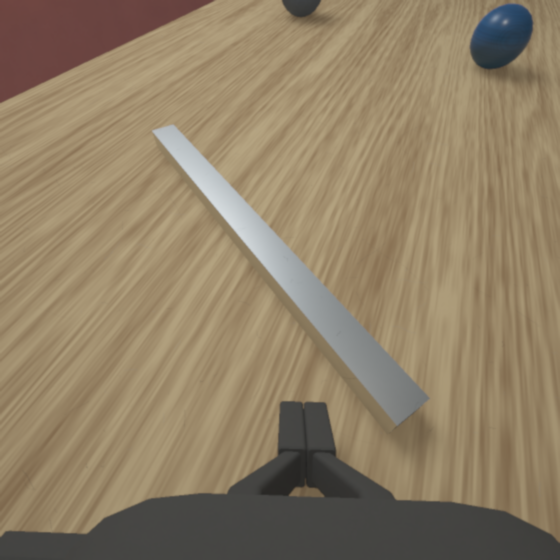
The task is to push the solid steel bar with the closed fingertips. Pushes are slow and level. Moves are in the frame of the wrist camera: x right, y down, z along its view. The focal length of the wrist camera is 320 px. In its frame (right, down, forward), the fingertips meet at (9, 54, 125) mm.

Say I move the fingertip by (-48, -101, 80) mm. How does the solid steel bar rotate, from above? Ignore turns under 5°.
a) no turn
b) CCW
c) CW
a
